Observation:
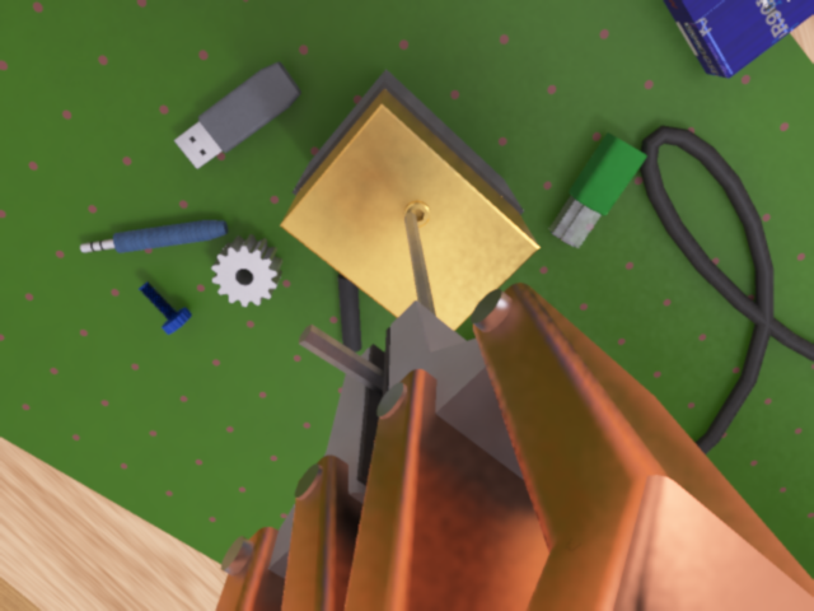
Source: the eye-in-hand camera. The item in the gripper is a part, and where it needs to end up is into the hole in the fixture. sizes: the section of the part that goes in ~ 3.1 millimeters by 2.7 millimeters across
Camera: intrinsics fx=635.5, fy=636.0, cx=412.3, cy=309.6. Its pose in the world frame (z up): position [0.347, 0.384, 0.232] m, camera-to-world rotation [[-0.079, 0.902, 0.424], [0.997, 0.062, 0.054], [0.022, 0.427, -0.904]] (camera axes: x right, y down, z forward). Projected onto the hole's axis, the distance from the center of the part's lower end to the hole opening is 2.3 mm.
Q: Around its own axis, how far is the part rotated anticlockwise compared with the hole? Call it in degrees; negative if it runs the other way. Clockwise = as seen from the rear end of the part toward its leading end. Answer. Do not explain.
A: 0
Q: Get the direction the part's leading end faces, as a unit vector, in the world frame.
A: [-0.12, -0.07, -0.99]
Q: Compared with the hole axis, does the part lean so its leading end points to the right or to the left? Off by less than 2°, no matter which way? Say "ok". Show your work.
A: Leading end at (409, 216)
30 mm back along its center line: (420, 275)
If it were straight, that would be at (412, 259)
The difference has a component of 6.9 px to the right
At about 4.8 px/mm, that's 6.9 / 4.8 = 1.4 mm
Its rear end leans asin(1.4 / 30) = 3° that way, so its leading end points to the left
=> Left
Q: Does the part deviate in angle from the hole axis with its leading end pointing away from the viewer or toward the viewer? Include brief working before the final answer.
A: Leading end at (409, 216)
30 mm back along its center line: (420, 275)
If it were straight, that would be at (412, 259)
The difference has a component of 17.4 px away from the viewer
At about 4.48 px/mm, that's 17.4 / 4.48 = 3.9 mm
Its rear end leans asin(3.9 / 30) = 7° that way, so its leading end points toward the viewer
=> Toward
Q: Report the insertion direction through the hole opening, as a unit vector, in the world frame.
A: [0.00, 0.00, -1.00]
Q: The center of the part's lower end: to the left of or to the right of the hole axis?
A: Left
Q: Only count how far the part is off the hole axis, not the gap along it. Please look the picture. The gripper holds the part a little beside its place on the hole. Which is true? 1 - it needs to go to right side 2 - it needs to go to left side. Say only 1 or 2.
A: 1
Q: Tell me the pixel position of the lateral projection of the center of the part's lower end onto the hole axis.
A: (417, 218)
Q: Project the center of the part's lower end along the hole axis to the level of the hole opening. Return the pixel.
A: (409, 214)
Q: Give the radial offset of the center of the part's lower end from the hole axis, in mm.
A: 2.0 mm
